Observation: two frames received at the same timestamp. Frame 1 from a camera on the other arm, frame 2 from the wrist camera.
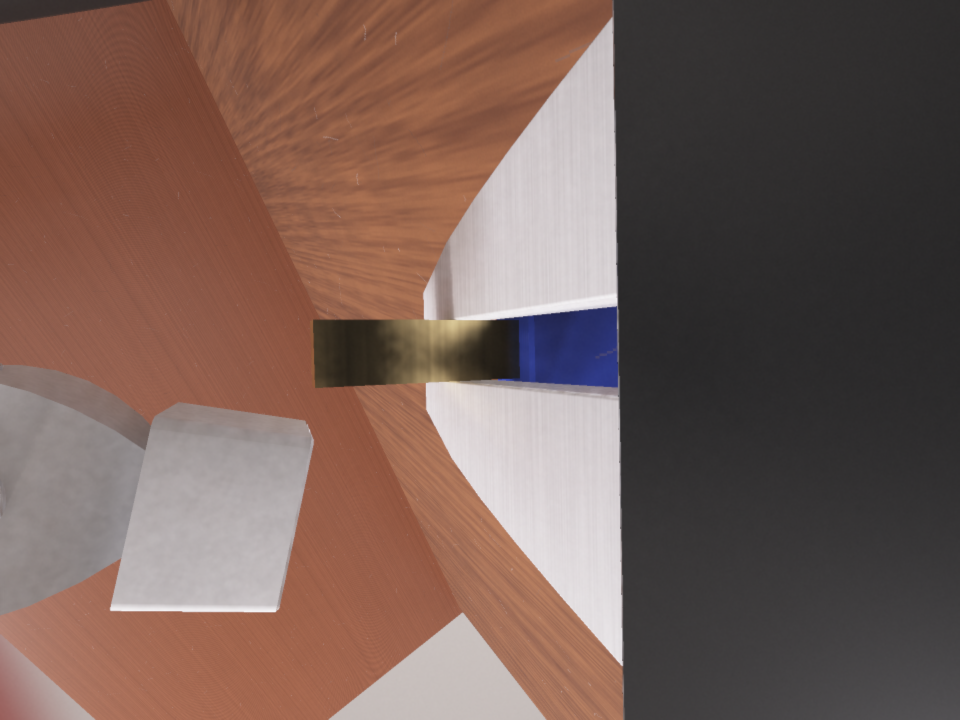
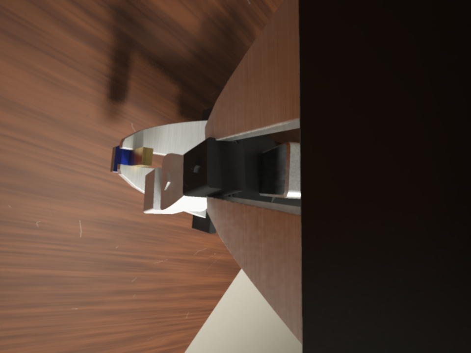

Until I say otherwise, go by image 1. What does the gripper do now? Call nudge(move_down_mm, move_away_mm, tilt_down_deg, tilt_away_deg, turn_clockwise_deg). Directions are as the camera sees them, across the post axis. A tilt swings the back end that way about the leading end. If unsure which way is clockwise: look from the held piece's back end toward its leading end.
nudge(-18.5, 4.3, 13, 2, -1)
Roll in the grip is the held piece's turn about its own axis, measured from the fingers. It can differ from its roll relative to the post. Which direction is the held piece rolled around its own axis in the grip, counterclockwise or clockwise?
Clockwise
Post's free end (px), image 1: (312, 353)
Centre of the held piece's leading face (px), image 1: (294, 506)
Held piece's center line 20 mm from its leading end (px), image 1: (90, 488)
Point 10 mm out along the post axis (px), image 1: (227, 355)
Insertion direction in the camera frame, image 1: [0.92, -0.03, 0.38]
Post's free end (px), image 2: (147, 156)
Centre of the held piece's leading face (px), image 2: (159, 194)
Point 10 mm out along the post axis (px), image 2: (153, 155)
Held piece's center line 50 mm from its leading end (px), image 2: (210, 171)
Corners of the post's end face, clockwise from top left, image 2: (143, 146), (153, 148), (151, 166), (141, 164)
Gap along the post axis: 3.1 mm
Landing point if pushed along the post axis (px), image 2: (157, 194)
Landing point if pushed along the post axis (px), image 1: (321, 502)
